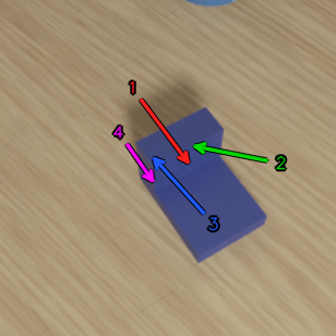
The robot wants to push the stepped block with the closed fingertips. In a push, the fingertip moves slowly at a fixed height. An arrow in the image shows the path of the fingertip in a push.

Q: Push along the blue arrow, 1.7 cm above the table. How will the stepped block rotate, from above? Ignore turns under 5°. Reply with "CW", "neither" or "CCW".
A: CW
